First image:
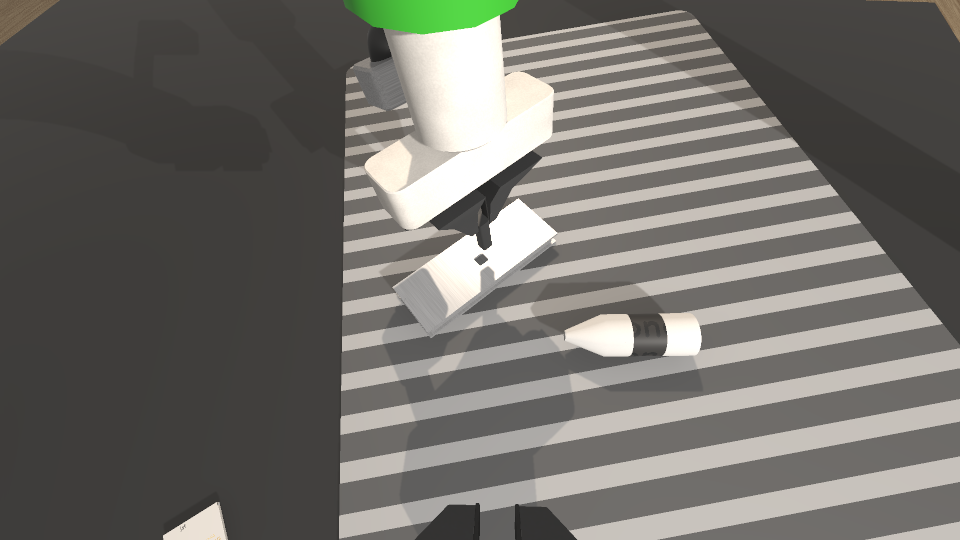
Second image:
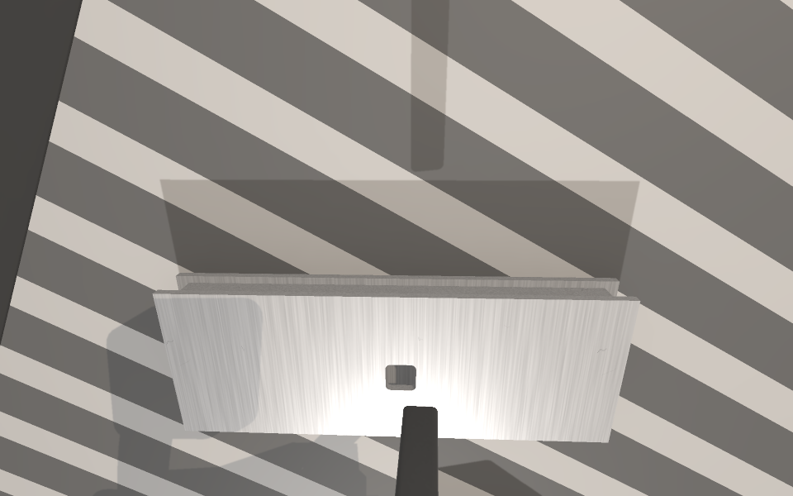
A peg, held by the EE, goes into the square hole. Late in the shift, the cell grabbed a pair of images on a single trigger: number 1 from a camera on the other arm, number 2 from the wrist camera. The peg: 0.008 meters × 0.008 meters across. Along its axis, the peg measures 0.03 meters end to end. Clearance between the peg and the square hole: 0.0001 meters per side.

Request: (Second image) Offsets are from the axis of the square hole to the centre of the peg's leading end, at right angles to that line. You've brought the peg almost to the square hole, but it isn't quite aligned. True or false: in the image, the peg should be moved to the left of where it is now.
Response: True
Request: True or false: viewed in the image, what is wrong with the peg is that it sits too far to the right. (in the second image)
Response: True
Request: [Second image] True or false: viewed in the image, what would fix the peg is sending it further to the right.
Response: False
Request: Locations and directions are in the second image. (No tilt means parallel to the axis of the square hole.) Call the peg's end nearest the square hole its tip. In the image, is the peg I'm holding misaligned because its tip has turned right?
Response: Yes
